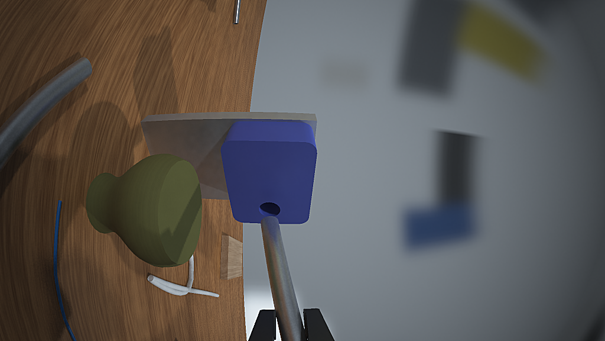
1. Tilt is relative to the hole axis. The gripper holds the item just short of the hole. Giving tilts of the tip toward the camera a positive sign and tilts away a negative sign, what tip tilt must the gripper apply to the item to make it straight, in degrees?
+2°
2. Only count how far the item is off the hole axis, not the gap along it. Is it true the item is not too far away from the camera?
Yes
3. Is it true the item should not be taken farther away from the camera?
No
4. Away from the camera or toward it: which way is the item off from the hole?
toward
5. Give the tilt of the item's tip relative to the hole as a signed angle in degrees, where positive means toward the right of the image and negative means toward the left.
-10°
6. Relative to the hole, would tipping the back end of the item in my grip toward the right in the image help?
No
